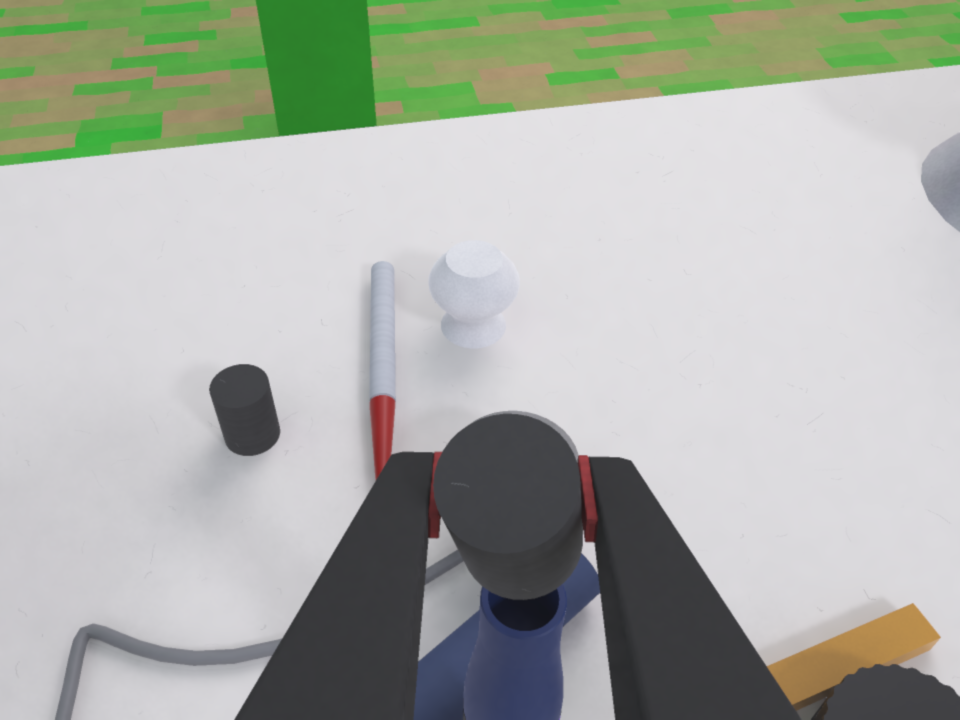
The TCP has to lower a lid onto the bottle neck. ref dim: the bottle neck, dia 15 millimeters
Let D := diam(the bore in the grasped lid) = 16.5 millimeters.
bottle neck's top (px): (523, 597)
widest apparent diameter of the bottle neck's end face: 87 px
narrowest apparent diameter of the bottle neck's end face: 79 px
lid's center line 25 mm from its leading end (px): (507, 485)
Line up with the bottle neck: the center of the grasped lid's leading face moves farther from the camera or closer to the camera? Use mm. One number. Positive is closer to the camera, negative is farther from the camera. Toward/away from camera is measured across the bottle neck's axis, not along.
+2.1
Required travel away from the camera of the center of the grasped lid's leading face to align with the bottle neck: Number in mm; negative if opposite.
-2.1
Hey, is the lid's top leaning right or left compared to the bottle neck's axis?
left
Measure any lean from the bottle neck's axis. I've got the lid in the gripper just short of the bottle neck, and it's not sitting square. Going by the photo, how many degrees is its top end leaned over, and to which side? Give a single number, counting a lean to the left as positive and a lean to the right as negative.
6°
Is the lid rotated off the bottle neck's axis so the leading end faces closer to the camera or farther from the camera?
farther
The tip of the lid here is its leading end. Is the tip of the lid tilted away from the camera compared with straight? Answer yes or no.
yes
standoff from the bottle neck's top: 15.4 mm
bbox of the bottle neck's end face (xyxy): [480, 559, 566, 638]
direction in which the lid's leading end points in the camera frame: [0.12, 0.46, 0.88]
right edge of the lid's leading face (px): (583, 543)
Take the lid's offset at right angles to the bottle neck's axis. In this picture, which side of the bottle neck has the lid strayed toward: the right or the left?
It has strayed toward the left.
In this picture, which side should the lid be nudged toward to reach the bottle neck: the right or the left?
It should be nudged toward the right.
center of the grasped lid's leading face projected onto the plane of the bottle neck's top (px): (516, 585)
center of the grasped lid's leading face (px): (521, 537)
